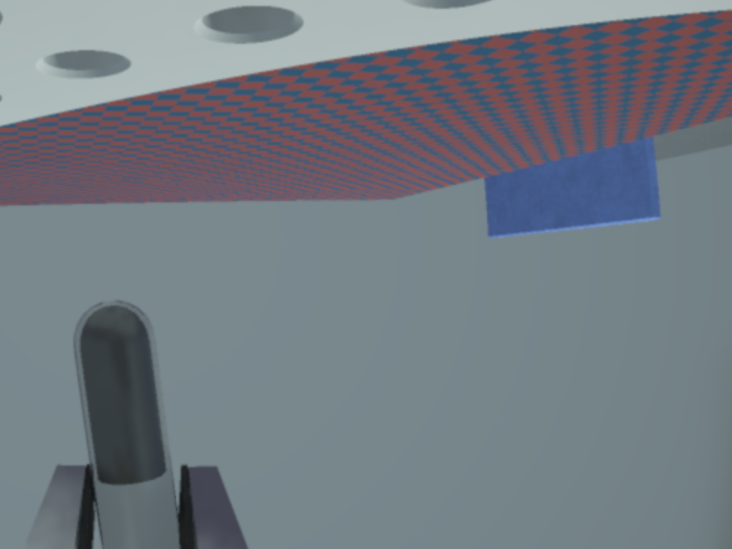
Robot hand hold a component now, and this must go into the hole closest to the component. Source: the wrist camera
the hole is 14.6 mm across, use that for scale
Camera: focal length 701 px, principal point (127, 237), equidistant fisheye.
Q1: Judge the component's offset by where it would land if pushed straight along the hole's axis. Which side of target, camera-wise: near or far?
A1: Near.
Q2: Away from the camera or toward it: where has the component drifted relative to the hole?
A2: Toward it
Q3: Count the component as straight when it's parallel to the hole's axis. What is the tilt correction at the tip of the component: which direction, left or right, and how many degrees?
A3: Right, 5°
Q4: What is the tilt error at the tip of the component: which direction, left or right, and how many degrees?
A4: Left, 5°
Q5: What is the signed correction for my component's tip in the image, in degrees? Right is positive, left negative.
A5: 5°
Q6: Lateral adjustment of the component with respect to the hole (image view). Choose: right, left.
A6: Left
